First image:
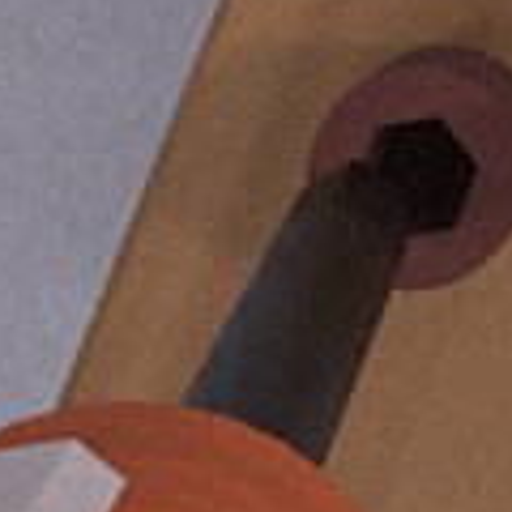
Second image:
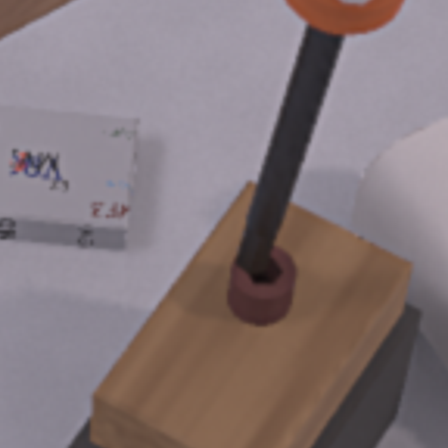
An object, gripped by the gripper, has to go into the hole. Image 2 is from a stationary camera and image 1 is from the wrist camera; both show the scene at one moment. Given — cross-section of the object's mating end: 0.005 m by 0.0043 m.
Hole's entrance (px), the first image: (415, 177)
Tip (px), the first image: (354, 219)
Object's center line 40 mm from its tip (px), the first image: (227, 485)
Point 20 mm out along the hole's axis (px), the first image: (318, 266)
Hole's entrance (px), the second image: (263, 270)
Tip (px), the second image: (251, 261)
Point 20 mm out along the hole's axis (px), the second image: (276, 184)
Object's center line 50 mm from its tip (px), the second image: (322, 41)
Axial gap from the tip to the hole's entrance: 3.4 mm
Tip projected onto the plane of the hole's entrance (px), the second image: (249, 275)
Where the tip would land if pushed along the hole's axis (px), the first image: (369, 205)
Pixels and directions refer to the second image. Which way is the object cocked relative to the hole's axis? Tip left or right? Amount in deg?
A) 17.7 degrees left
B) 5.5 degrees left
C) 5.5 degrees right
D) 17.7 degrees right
B
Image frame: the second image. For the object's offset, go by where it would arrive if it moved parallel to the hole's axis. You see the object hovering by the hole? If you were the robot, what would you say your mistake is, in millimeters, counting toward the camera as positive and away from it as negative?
+1.0 mm
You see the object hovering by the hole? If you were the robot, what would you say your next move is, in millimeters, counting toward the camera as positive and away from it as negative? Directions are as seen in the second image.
-1.0 mm
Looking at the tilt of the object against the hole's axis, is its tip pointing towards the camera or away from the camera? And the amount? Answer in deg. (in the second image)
Away, 1.7 degrees
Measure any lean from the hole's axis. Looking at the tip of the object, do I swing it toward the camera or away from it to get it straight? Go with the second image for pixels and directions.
Toward
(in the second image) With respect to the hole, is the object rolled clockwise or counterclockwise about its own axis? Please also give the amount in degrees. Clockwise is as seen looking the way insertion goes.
Counterclockwise, 20.9 degrees
